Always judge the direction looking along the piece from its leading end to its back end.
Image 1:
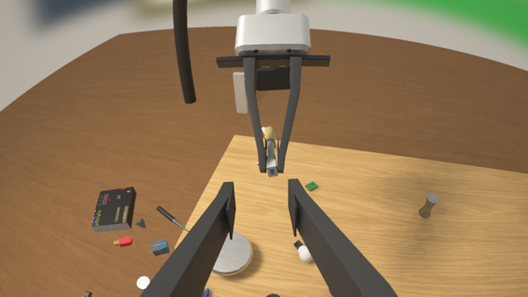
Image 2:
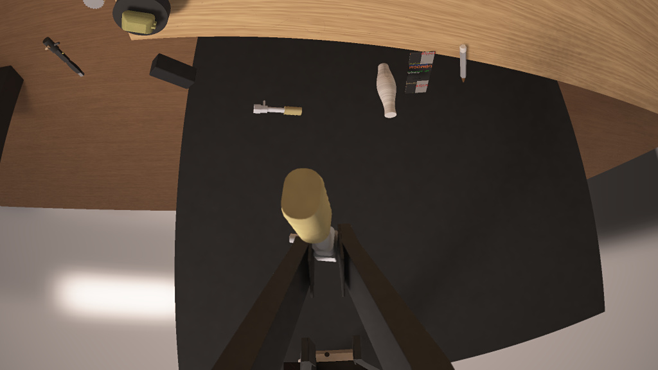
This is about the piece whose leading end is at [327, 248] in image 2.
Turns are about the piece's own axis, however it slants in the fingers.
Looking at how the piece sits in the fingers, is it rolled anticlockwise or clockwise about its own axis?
Anticlockwise
